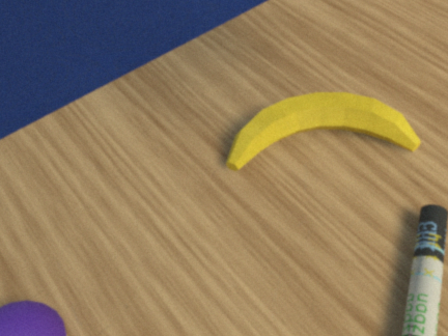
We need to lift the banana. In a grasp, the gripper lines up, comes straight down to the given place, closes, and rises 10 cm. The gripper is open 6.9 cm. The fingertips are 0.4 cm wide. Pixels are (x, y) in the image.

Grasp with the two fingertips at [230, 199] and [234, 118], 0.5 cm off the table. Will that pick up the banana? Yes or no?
No
